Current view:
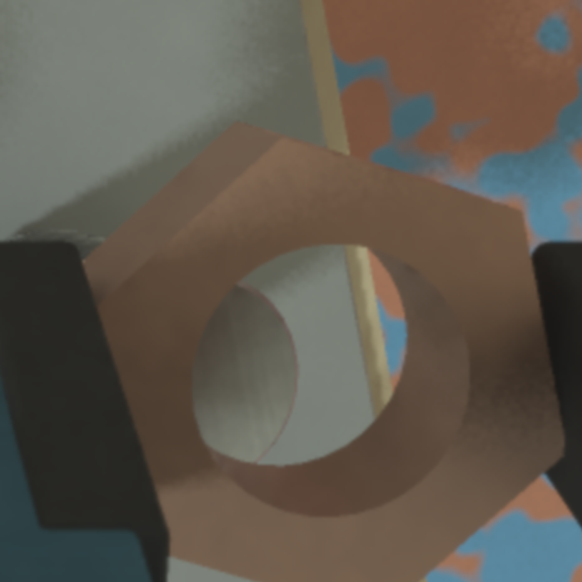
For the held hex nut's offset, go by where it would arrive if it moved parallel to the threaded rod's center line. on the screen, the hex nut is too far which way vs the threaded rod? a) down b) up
b
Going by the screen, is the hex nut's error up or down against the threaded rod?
The error is up on the screen.
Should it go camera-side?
No.
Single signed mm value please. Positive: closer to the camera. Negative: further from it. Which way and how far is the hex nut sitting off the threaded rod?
1.5
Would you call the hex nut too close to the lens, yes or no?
Yes
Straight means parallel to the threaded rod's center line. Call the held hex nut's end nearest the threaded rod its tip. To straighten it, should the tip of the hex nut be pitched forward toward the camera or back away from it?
The tip should be pitched forward toward the camera.
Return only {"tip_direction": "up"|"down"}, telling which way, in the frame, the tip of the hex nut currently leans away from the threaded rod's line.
{"tip_direction": "up"}
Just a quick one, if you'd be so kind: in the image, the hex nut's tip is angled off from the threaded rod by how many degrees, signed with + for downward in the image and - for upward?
-6°
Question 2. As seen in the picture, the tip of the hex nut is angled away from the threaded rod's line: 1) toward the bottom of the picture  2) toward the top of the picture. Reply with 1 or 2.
2
